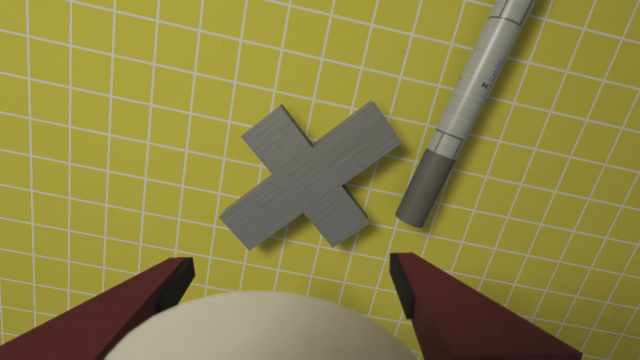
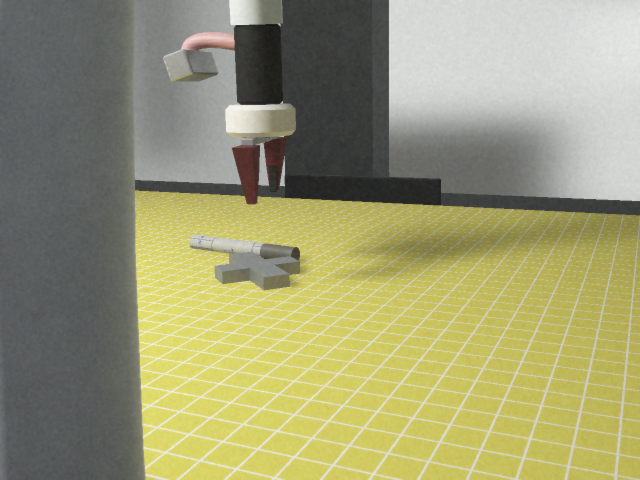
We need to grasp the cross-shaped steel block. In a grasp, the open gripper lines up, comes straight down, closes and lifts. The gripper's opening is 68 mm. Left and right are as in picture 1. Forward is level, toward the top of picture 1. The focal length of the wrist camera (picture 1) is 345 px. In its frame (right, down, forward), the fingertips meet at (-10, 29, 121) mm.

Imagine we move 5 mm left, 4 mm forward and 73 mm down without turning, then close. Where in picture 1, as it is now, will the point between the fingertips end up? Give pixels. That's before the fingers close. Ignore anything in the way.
(293, 188)

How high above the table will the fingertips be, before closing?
4 mm

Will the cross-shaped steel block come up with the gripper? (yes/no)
yes
